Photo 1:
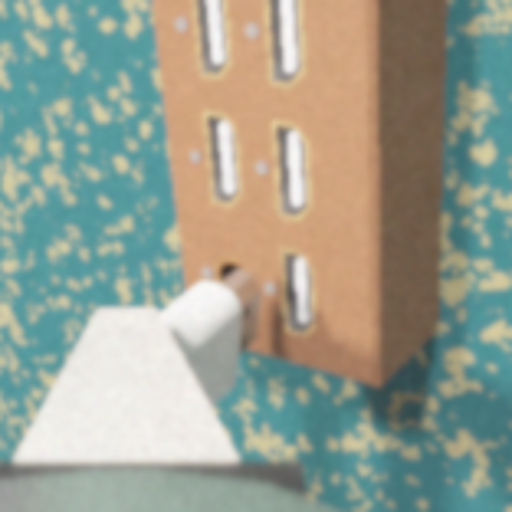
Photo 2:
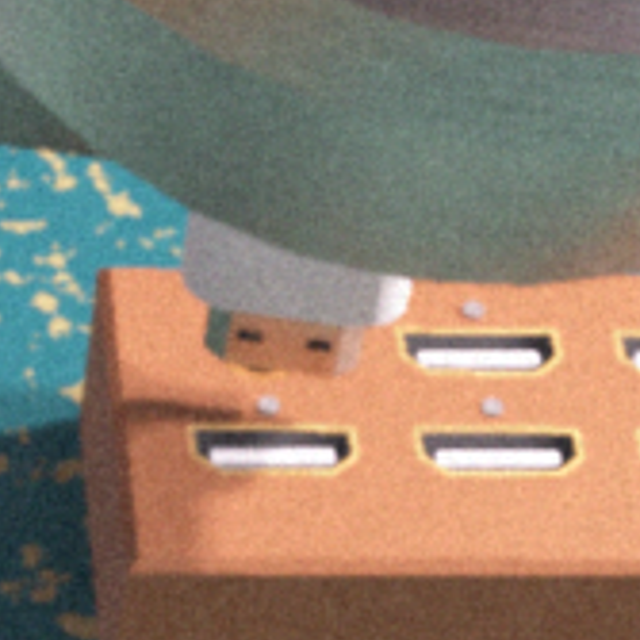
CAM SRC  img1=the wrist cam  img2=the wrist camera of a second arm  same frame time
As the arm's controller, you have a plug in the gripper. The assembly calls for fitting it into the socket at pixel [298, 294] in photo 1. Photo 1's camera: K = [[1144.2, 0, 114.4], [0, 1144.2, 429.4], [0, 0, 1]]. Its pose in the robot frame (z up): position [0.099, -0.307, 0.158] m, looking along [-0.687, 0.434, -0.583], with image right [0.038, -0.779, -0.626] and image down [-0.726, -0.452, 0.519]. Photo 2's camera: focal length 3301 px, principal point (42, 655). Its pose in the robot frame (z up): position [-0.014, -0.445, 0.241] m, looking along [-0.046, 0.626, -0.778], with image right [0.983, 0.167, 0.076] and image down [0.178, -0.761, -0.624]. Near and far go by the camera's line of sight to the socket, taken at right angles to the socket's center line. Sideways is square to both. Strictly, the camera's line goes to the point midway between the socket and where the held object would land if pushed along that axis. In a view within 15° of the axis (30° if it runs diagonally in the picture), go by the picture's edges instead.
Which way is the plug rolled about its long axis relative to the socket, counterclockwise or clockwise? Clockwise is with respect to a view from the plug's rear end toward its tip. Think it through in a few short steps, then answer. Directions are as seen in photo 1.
Across its tip, its midline runs from (236, 304) to (260, 314)
Matched to the socket, that would run from (236, 306) to (260, 312)
So it's rolled about 10° clockwise
So: Clockwise
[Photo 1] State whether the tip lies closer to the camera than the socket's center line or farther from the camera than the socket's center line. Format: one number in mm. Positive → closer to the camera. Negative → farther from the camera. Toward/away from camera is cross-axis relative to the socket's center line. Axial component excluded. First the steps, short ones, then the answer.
Photo 1: tip at (248, 309), socket at (298, 294)
Photo 2: tip at (279, 355), socket at (274, 450)
Let g be the gap along the axis, d the offset away from photo 1's camera, and s the offset downward in photo 1
s ≈ -3.3 mm
In photo 1 it looks 7.5 mm out along the axis: 0.68 g + 0.73 d + 0.01 s = 7.5
In photo 2 it looks -1.1 mm across the axis (right is positive): -0.86 d - 0.52 s = -1.1
Solving: g = 7.6 mm, d = 3.3 mm
So: -3.3
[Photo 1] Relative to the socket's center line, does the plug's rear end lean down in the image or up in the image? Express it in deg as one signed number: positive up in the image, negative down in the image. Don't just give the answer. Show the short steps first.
Tip at (248, 309)
10 mm back along its center line: (213, 339)
If it were straight, that would be at (212, 339)
The difference has a component of 1.2 px down in the image
At about 6.5 px/mm, that's 1.2 / 6.5 = 0.2 mm
Its rear end leans asin(0.2 / 10) = 1° that way, so its tip points up in the image
So: -1
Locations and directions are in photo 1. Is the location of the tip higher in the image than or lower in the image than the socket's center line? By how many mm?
Higher, 3.3 mm
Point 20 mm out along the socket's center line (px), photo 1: (228, 354)
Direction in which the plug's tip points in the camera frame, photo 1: [0.61, -0.53, 0.59]
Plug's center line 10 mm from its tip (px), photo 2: (294, 277)
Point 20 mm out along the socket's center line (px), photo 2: (304, 293)
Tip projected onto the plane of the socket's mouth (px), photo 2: (269, 412)
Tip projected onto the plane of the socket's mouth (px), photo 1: (274, 288)
